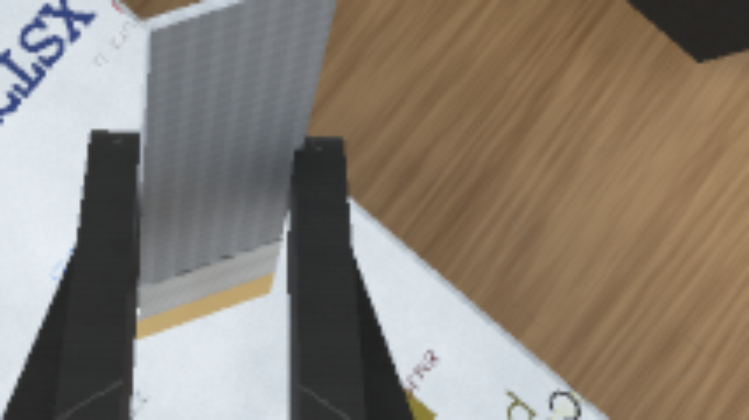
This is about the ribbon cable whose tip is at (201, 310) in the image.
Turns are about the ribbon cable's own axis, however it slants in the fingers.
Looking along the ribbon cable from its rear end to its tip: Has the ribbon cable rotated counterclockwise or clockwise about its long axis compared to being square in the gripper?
Counterclockwise
